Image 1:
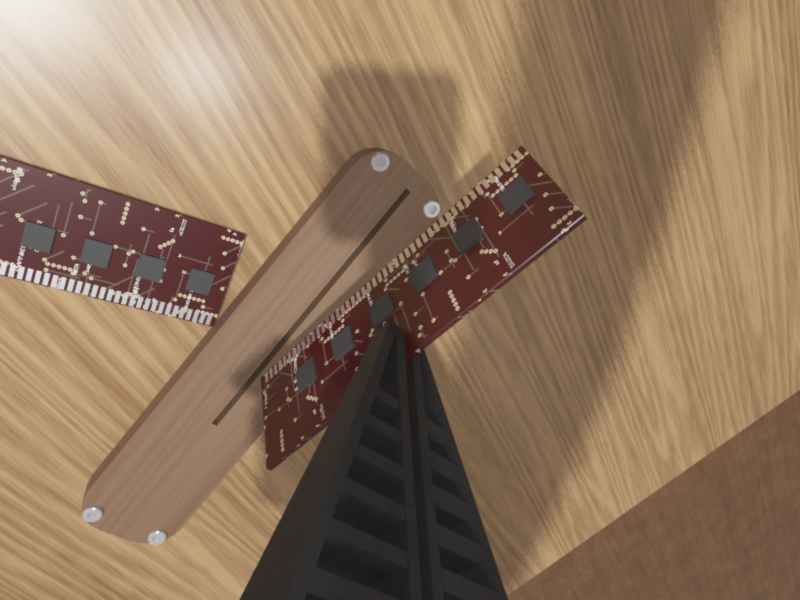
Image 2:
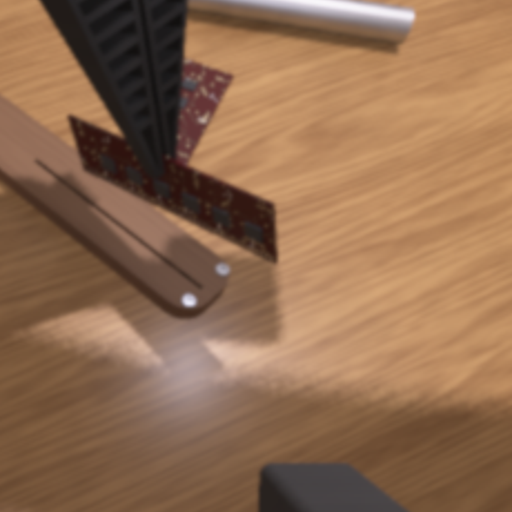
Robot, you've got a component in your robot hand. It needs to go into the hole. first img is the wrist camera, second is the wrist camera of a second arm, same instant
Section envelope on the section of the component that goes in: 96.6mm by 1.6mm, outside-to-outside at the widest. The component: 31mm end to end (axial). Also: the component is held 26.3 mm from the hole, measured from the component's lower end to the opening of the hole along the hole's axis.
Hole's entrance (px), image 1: (308, 310)
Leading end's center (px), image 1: (379, 274)
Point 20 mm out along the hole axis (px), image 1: (321, 337)
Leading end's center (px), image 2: (172, 212)
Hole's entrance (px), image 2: (114, 220)
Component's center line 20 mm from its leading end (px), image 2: (164, 176)
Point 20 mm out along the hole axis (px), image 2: (120, 190)
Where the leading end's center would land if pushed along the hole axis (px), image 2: (160, 252)
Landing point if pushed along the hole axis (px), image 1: (355, 246)
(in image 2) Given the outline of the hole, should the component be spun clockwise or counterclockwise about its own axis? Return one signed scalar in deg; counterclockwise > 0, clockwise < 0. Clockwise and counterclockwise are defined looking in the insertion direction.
0
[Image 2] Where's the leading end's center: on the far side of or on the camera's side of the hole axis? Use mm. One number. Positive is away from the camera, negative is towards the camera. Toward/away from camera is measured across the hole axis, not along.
-10.9
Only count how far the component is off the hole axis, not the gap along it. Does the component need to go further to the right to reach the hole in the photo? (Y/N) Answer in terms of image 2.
N
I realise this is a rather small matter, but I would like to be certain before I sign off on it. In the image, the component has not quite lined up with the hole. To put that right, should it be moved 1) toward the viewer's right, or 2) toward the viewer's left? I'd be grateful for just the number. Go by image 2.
2
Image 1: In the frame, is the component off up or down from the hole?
up
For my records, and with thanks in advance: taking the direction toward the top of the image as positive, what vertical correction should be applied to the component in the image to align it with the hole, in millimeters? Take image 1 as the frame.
-19.3 mm
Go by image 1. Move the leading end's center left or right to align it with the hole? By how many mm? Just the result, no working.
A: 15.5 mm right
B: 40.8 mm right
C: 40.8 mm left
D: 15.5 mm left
D
